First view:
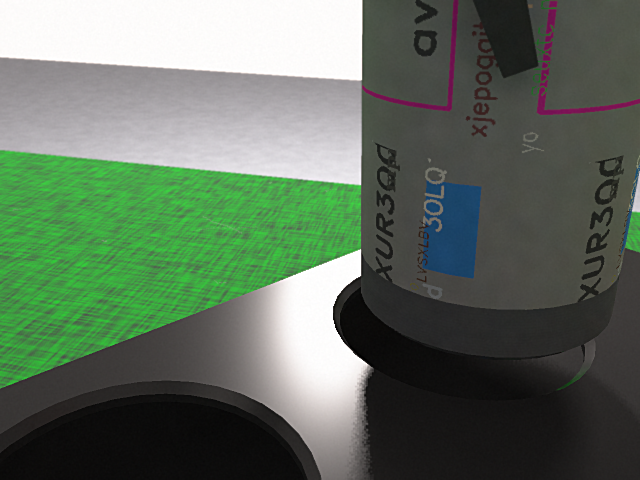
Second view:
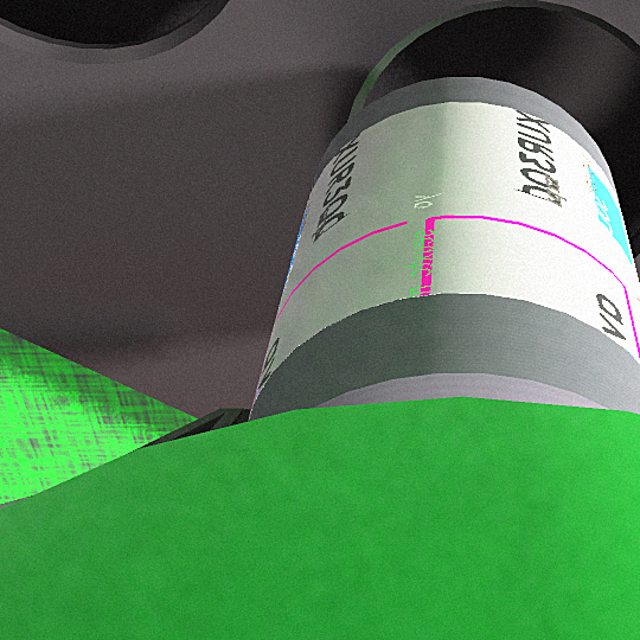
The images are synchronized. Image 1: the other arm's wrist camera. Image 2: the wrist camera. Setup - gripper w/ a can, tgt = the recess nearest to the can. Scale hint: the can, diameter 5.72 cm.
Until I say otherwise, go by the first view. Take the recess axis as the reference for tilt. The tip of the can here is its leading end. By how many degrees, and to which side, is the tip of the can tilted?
3° to the right
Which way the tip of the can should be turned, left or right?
It should be turned to the left.
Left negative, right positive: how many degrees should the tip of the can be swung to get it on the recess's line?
-3°
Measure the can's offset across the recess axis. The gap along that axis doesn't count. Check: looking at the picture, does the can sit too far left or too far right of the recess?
Too far right
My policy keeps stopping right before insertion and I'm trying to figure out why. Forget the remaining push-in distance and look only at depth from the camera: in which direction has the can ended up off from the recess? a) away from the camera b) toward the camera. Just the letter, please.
b
